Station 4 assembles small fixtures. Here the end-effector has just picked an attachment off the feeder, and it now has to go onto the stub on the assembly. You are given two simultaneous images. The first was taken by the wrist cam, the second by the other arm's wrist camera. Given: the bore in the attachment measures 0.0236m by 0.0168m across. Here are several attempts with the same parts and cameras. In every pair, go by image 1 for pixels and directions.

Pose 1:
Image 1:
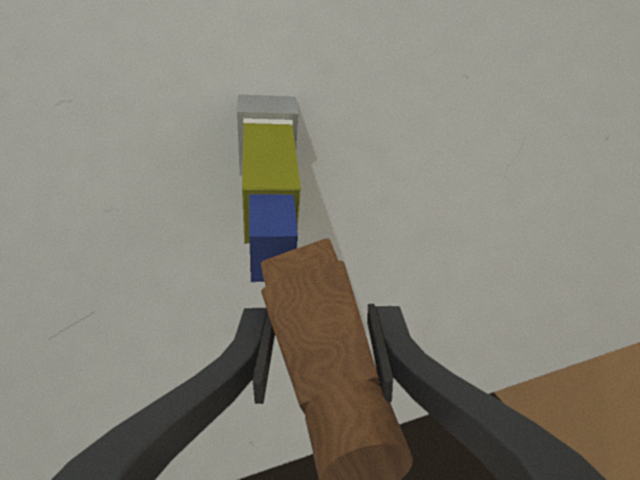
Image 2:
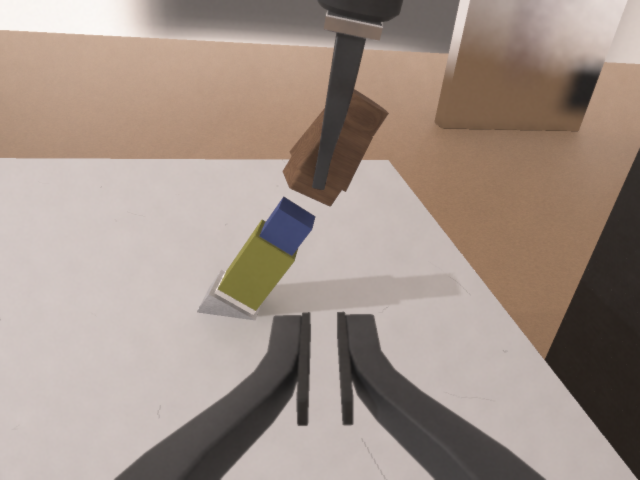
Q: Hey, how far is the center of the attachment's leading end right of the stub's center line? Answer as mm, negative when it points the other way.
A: 10.8

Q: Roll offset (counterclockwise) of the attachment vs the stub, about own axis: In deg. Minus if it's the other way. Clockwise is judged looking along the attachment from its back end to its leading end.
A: 19

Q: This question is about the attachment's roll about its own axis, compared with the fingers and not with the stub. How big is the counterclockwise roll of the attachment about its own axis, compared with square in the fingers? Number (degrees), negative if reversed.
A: 13

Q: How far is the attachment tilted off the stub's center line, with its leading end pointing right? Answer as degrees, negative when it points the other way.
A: -8

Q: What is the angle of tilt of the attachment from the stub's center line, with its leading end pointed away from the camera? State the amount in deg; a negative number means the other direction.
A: 1

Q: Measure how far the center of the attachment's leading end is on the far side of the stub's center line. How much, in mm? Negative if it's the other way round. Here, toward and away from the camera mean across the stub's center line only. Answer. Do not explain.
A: -1.4

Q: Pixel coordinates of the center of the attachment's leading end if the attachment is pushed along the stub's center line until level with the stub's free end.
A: (303, 254)

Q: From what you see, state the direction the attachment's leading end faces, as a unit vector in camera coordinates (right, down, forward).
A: [-0.25, -0.66, 0.71]

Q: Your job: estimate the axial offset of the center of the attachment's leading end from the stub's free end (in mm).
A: 11.1

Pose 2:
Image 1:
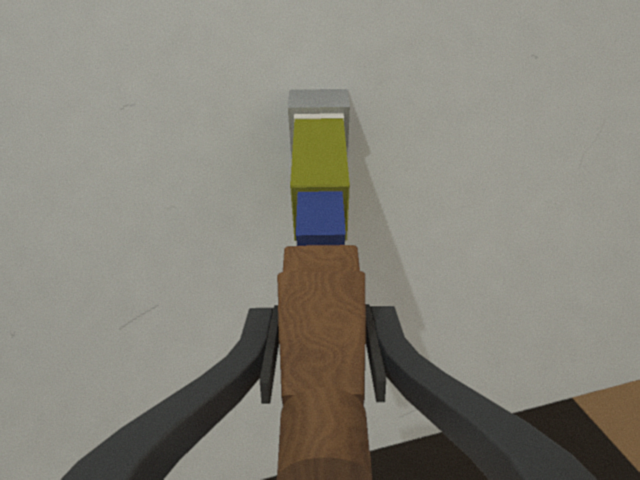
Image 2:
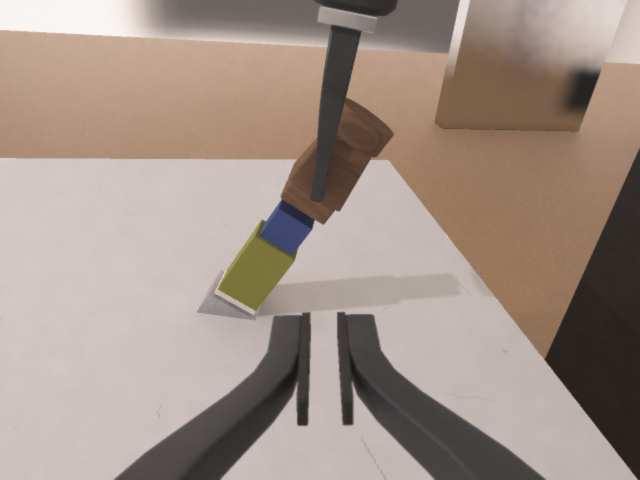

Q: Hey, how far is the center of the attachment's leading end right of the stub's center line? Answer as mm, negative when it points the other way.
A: 0.0

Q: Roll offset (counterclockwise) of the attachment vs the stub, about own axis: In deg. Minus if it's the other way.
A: 0

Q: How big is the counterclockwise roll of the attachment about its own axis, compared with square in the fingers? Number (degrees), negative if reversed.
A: 0

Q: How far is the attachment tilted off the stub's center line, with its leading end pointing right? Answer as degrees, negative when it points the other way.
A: 0

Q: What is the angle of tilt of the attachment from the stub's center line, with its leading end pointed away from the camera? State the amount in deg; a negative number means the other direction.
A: 0

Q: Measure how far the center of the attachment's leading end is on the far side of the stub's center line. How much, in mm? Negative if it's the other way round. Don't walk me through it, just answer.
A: 0.0

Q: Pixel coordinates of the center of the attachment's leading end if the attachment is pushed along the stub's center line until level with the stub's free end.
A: (321, 258)

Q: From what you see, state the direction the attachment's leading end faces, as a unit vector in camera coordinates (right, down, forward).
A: [-0.01, -0.70, 0.71]

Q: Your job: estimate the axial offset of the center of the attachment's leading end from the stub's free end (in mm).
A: 8.0

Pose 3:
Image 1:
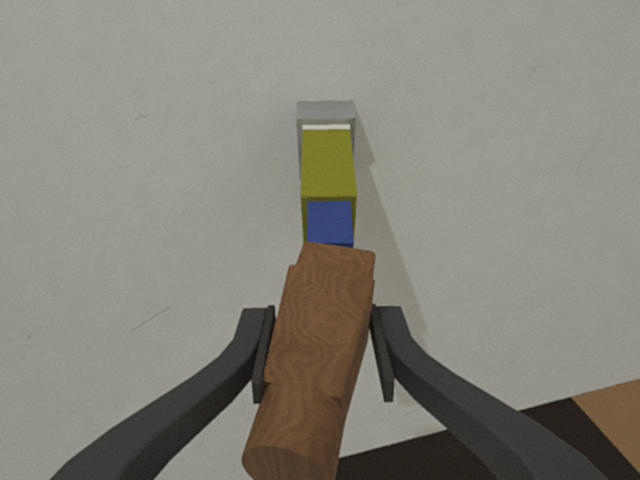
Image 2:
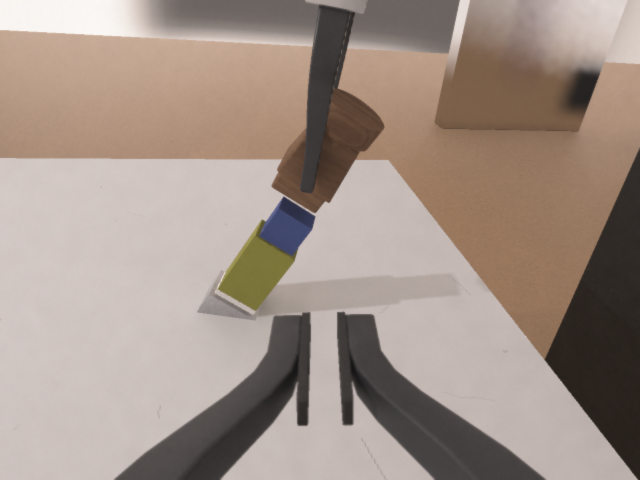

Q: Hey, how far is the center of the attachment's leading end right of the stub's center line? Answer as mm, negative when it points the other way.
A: 2.6

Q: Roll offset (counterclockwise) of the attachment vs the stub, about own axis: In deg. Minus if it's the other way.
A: 0

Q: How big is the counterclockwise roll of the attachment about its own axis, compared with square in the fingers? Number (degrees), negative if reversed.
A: 0

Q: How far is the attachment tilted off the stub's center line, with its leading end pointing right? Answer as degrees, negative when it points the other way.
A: 13

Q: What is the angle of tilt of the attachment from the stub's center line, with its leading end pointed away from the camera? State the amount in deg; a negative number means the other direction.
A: 2

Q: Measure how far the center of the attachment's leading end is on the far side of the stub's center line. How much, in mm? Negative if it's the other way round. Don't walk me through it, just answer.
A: -7.4

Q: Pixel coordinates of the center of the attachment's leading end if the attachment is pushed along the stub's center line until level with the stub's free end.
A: (336, 251)

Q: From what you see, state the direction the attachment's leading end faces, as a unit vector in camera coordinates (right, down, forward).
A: [0.22, -0.68, 0.70]

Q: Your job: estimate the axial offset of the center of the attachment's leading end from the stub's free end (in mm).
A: 12.2

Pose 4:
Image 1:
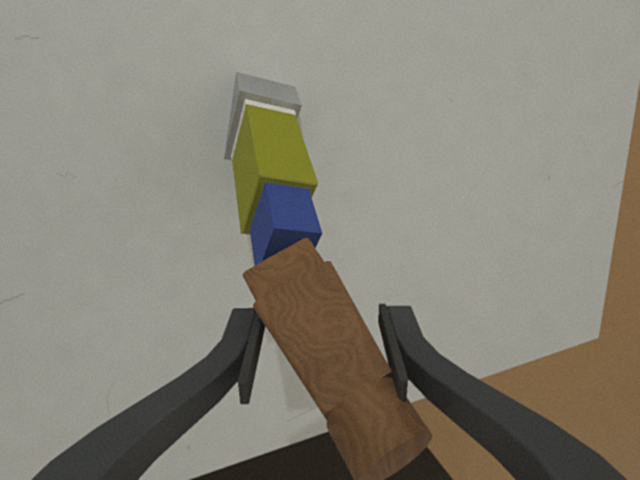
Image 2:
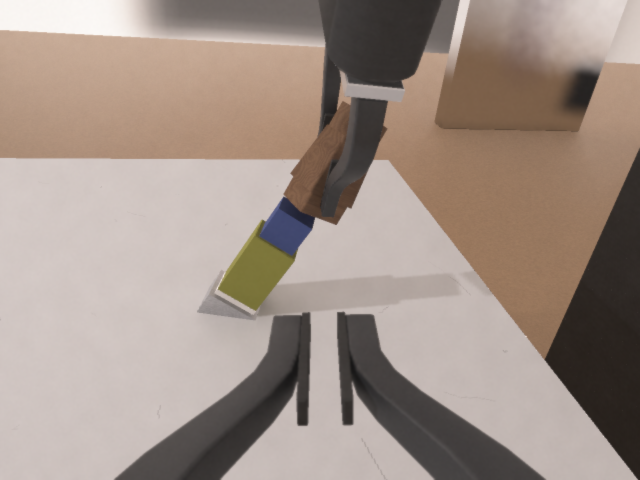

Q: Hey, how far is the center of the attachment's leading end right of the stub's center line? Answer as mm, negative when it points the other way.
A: -2.2

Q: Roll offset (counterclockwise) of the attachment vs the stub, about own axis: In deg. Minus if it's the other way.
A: 32

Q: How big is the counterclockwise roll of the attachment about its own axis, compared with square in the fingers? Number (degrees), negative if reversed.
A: 11

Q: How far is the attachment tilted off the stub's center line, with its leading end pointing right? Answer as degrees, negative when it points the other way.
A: -16

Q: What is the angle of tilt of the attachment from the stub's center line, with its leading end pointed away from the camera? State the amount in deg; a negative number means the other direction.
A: -4

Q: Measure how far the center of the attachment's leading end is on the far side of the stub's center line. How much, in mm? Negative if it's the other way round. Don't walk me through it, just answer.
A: 4.4

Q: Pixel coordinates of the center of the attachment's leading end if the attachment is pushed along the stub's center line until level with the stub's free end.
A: (283, 265)

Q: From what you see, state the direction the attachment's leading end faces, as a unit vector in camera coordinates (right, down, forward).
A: [-0.47, -0.66, 0.58]

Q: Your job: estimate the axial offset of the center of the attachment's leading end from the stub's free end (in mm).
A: 6.0

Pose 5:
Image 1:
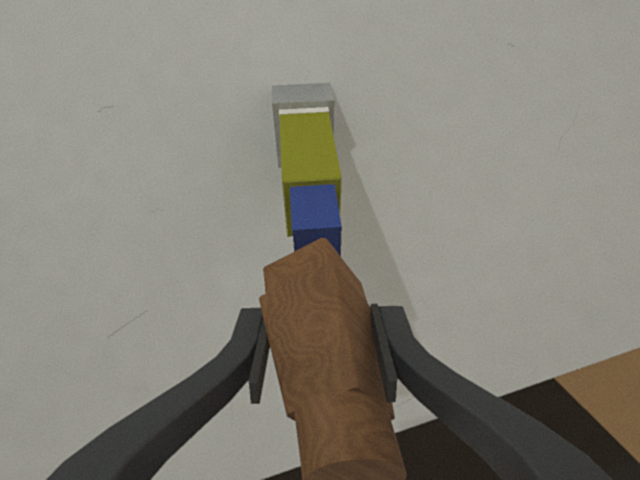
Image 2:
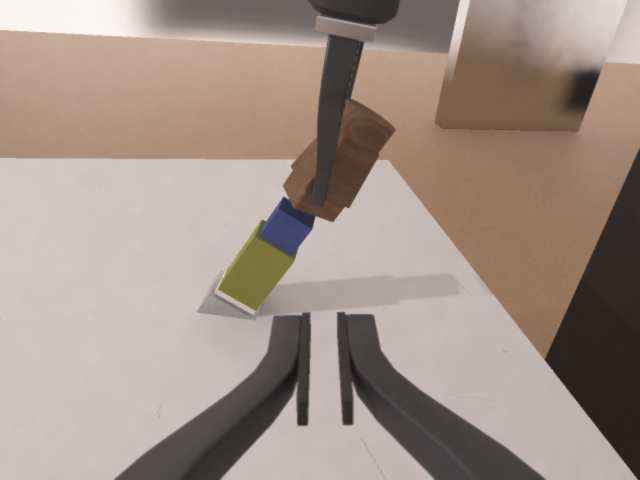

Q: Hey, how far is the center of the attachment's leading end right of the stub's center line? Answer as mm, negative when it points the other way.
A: -1.9

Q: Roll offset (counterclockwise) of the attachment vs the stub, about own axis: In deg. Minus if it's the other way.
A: 27

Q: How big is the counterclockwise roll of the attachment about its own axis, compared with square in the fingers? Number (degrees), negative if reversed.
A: 27

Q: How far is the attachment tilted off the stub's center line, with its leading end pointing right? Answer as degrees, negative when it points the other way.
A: -5

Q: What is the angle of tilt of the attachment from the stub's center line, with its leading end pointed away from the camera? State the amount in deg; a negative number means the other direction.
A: -1

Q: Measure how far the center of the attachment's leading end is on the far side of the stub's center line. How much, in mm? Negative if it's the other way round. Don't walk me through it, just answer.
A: 1.5

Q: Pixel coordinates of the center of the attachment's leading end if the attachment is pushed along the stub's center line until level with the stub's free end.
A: (312, 256)

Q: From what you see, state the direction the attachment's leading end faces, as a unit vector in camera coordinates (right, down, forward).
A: [-0.16, -0.70, 0.69]

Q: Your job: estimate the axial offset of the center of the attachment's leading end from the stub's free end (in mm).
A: 9.4

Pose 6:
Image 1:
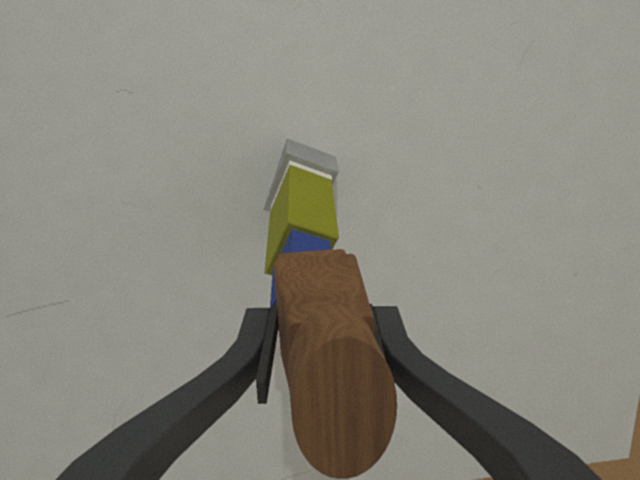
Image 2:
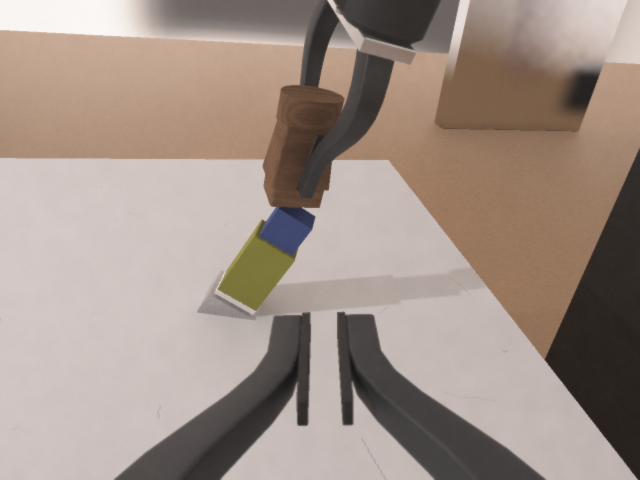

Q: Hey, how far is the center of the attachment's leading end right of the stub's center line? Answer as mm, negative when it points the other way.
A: 4.5

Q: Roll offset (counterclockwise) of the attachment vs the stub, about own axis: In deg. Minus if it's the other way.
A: 24

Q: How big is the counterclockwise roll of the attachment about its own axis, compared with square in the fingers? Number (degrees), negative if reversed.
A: 2

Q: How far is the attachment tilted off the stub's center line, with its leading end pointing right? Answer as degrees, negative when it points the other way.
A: -4

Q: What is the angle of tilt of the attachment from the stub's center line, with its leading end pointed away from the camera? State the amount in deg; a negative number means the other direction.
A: 20

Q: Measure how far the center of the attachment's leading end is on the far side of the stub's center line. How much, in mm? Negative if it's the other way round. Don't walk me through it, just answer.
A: -7.2

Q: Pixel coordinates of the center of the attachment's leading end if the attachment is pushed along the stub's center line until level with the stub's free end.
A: (313, 280)

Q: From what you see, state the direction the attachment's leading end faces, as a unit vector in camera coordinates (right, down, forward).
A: [-0.11, -0.28, 0.95]

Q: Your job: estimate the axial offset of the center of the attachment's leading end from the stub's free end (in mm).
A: 6.0
